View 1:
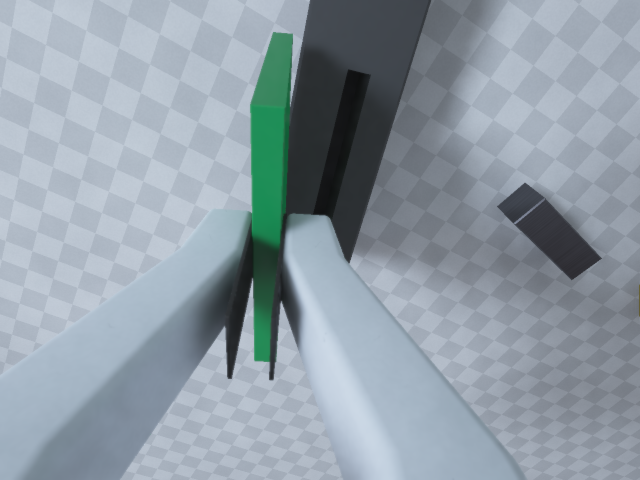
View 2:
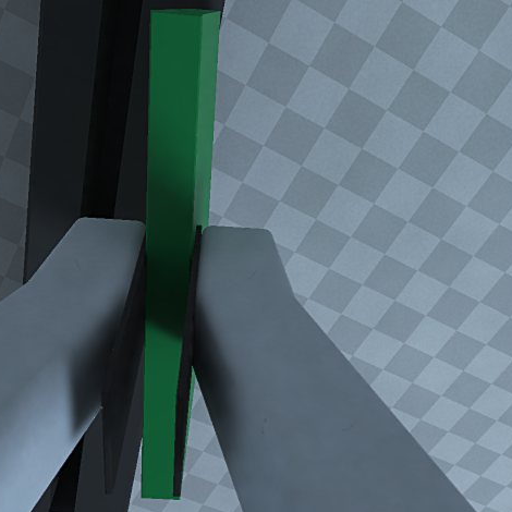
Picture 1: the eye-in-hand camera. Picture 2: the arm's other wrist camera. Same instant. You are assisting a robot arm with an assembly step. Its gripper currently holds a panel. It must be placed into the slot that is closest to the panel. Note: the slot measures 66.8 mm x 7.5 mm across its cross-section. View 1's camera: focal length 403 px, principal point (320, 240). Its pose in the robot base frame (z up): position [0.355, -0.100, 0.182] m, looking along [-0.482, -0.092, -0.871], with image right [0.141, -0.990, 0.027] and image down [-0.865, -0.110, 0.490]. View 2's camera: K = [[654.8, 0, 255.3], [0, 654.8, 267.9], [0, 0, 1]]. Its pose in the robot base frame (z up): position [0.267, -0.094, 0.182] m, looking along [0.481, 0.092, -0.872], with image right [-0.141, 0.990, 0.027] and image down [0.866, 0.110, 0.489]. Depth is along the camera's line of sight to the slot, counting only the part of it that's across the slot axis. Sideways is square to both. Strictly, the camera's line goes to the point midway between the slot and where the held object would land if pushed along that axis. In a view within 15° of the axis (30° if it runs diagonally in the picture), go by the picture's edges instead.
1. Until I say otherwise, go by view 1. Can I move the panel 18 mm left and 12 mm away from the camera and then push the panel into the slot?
No. That move goes the wrong way. Swing the panel's back end 7 degrees towards the camera, pivoting on its leading end. Turn it 8 degrees clockwise, as seen from its back end. Move the panel 18 mm right and 12 mm away from the camera. Then slide it straight in.

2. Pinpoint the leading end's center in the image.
(279, 142)

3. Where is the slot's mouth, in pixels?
(334, 170)

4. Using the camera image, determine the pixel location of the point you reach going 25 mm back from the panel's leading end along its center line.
(275, 179)

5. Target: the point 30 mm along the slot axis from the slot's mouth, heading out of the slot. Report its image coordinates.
(340, 205)

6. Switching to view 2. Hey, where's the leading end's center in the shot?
(198, 174)

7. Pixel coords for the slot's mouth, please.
(109, 110)

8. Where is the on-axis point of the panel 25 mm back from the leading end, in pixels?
(189, 208)

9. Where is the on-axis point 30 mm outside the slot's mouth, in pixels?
(79, 159)

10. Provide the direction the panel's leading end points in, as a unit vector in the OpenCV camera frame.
[-0.02, -0.37, 0.93]

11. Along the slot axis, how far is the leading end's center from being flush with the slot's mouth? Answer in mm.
6 mm

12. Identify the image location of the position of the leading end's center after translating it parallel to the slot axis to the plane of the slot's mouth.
(199, 164)

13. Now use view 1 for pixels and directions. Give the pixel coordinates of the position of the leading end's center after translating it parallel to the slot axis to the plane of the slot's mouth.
(281, 137)

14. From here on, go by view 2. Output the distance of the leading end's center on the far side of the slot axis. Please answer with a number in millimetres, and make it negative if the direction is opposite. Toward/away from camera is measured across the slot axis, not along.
+4

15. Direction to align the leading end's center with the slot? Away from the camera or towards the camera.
towards
